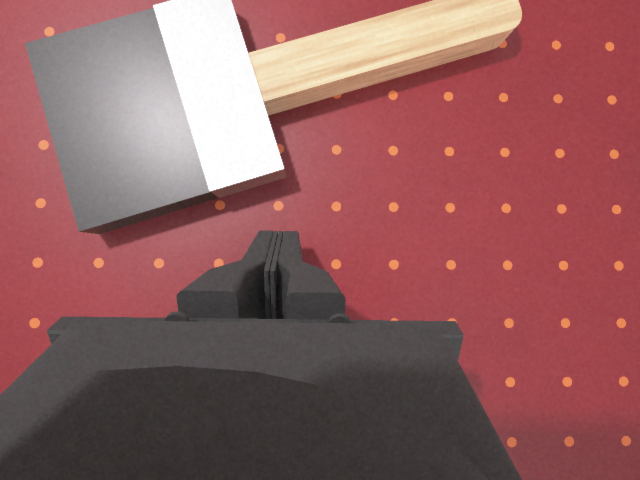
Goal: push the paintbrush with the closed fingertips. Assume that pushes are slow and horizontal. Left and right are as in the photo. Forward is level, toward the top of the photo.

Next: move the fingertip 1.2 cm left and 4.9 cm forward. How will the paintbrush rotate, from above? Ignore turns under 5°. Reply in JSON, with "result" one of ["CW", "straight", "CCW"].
{"result": "straight"}
